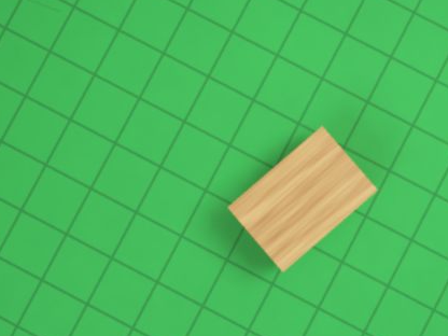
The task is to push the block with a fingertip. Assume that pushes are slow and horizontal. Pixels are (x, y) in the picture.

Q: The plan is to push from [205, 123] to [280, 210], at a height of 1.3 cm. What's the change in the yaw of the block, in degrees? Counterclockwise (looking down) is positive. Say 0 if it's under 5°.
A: 18
